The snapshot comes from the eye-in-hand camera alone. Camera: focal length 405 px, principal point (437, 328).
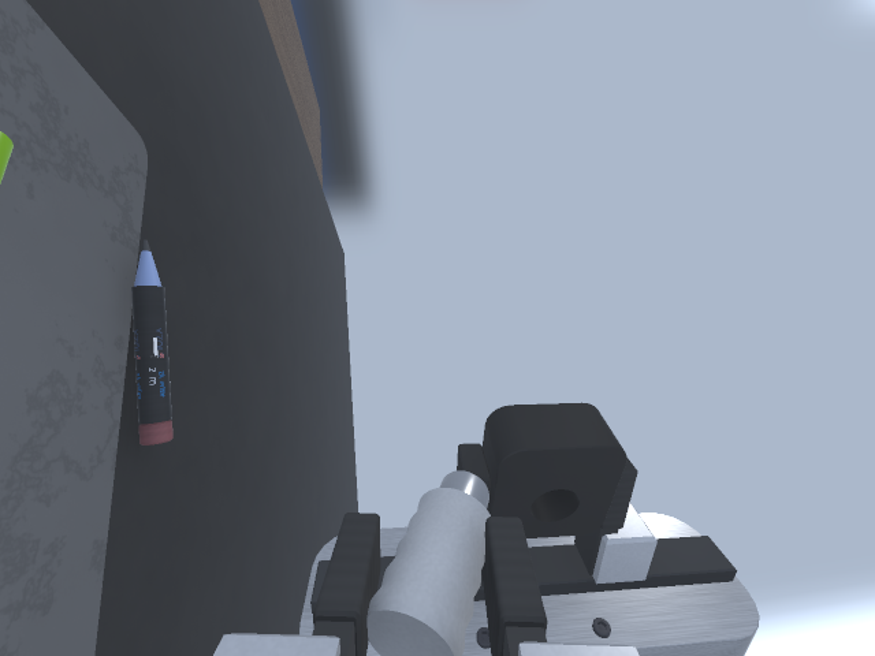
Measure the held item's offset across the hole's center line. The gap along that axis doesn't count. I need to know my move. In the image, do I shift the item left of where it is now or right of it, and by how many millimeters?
Right of it, 20.1 mm
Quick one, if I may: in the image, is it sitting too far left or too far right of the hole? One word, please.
left
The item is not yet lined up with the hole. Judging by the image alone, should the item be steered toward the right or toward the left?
Toward the right
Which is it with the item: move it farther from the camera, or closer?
Move it farther from the camera, 20.4 mm.
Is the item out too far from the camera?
No
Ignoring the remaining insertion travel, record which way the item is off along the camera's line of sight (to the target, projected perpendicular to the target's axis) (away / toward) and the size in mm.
Toward, 20.4 mm
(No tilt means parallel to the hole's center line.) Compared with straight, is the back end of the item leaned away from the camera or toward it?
Toward the camera
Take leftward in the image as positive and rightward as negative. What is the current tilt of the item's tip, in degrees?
-21°
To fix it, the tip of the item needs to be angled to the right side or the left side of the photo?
It needs to be angled to the left side.
